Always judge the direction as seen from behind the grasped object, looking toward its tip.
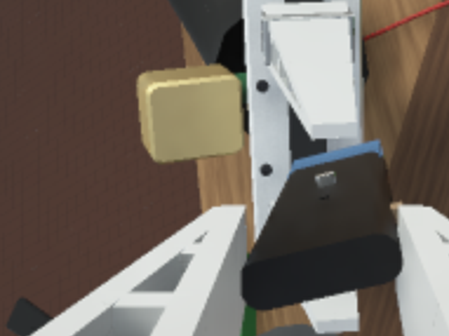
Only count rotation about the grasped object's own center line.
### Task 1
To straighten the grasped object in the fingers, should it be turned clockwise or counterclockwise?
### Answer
clockwise
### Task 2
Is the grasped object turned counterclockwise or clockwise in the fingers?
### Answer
counterclockwise
